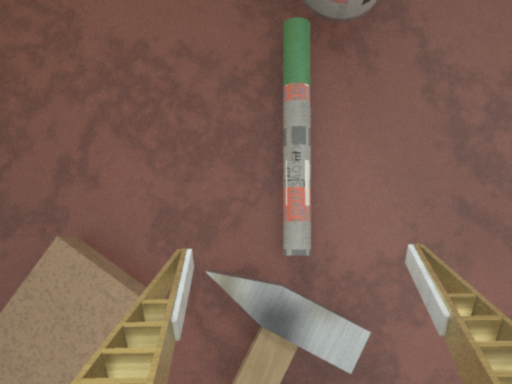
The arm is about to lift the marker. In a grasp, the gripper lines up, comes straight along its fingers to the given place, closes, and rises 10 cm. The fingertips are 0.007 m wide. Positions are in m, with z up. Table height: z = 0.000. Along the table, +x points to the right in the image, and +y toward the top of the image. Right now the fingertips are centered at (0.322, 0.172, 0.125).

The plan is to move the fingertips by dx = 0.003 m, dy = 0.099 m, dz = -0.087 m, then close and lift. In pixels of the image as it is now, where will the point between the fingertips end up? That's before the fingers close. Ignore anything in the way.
(289, 63)

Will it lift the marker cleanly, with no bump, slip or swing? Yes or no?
No
